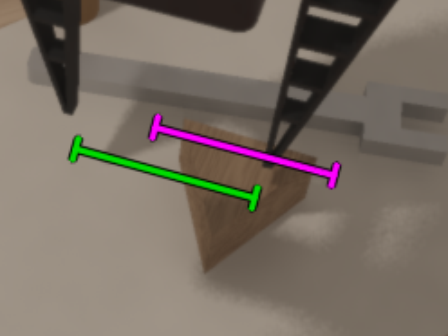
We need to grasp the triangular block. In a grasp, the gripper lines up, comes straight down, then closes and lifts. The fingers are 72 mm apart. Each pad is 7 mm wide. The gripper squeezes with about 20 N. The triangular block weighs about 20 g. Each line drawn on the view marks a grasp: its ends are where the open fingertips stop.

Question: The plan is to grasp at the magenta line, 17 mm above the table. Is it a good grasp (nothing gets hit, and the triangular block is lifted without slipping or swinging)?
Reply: Yes
